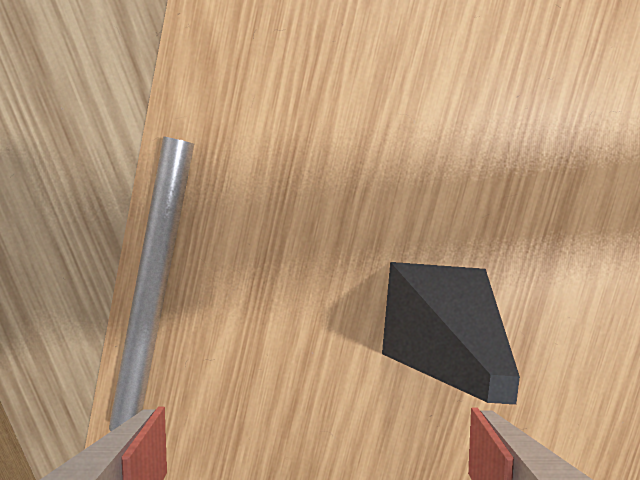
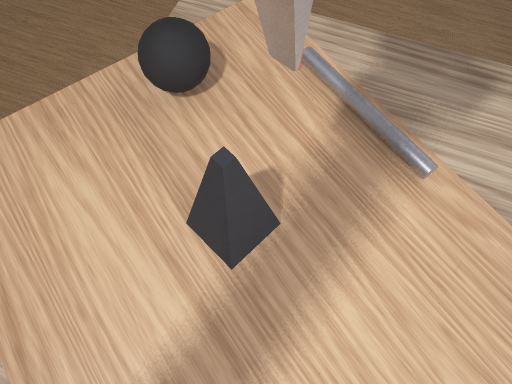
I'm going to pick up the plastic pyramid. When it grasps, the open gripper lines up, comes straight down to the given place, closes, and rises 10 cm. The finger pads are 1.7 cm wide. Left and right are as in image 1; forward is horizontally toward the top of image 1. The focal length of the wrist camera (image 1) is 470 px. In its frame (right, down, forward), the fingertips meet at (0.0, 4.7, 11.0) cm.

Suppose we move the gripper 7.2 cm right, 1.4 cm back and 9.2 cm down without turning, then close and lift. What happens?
It's held firmly, and lifts cleanly.
